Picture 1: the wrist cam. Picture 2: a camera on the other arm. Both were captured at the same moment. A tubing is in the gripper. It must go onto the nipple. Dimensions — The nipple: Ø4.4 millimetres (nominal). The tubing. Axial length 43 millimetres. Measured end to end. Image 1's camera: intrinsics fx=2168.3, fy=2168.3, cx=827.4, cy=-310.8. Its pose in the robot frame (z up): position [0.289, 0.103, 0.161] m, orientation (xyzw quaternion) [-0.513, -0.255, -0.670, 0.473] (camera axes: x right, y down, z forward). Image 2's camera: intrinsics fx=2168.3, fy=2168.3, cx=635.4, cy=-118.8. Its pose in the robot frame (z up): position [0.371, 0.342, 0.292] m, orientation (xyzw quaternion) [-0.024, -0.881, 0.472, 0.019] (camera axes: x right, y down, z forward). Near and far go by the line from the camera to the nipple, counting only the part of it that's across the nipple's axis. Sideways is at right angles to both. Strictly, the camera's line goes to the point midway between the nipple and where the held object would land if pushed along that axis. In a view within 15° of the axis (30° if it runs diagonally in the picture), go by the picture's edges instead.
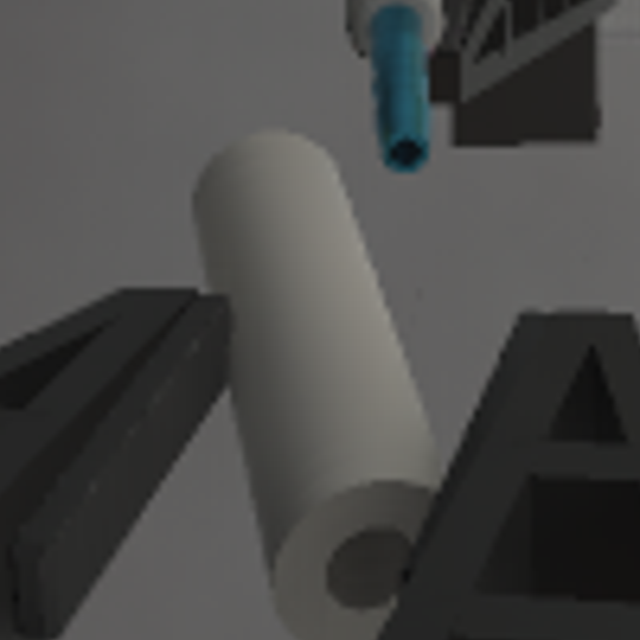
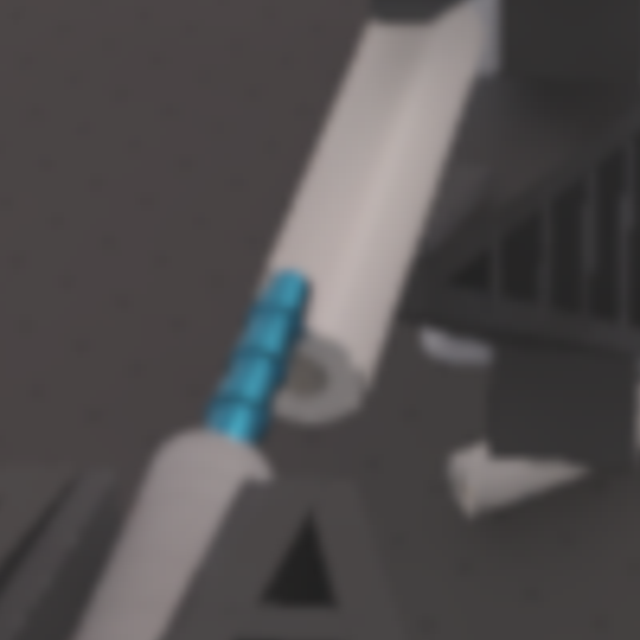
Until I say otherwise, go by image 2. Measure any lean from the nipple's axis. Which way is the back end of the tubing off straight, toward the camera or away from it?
Toward the camera, by 9°.

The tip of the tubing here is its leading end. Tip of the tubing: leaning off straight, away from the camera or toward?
Away

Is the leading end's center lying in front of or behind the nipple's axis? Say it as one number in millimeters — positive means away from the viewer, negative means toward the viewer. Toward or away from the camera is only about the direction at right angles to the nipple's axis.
9.3
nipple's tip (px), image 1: [406, 152]
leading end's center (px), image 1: [266, 197]
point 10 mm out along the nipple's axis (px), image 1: [412, 226]
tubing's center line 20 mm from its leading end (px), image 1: [307, 342]
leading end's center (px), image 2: [297, 375]
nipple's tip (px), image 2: [291, 288]
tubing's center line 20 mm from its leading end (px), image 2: [365, 197]
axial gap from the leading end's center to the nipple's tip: 2.6 mm
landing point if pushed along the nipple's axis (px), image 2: [289, 398]
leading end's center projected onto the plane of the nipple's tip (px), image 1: [267, 178]

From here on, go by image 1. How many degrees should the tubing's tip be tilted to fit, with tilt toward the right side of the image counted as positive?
8°

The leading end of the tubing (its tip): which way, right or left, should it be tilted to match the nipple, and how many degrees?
Right, 8°
